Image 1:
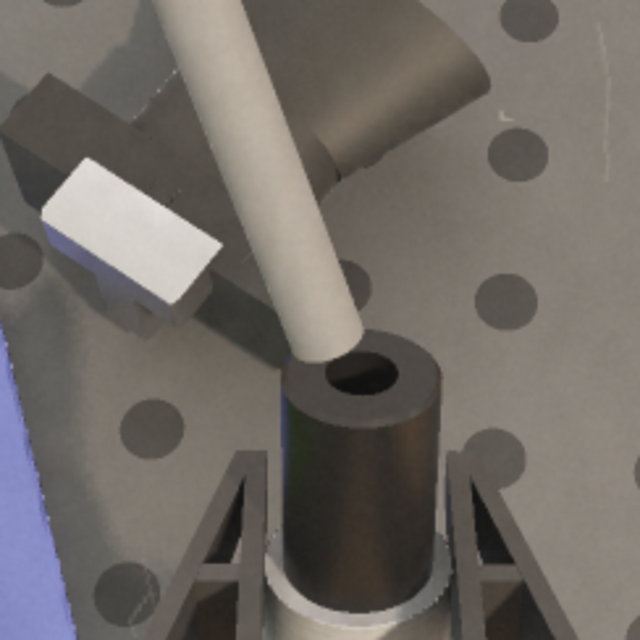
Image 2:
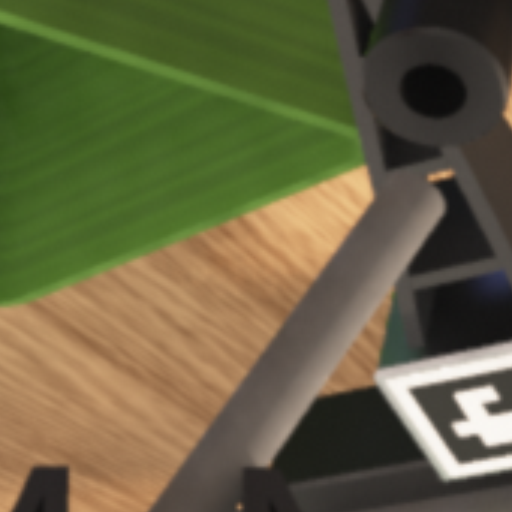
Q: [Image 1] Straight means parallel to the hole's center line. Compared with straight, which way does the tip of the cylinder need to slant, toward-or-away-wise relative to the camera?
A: Away from the camera

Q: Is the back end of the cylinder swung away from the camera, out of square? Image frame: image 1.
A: Yes

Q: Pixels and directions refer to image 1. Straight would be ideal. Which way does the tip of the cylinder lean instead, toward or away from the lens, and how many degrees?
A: Toward the lens, 2°

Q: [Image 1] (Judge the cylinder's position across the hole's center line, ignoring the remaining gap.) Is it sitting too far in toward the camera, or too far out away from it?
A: Too far in toward the camera

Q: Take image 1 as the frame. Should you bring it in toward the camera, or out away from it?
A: Out away from it

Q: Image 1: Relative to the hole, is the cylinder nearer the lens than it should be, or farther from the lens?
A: Nearer

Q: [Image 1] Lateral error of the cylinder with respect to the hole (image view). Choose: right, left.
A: Left

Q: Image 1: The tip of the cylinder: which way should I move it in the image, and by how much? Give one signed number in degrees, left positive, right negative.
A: 18°
